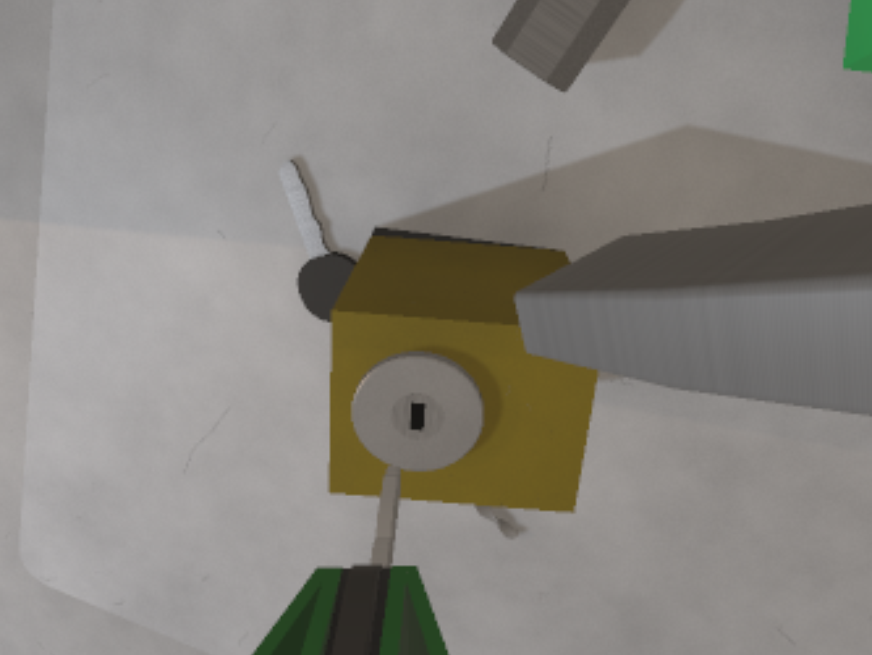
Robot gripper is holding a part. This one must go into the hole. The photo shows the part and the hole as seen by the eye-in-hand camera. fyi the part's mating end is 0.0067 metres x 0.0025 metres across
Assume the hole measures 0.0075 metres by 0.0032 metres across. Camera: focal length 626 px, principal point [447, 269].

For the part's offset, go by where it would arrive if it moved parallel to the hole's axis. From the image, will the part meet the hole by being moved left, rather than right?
No

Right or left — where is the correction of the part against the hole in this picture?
Right

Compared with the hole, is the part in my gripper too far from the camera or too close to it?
It's too close to the camera.

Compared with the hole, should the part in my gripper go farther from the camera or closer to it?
It should go farther from the camera.

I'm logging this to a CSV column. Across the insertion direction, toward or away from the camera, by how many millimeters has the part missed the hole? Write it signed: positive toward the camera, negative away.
6
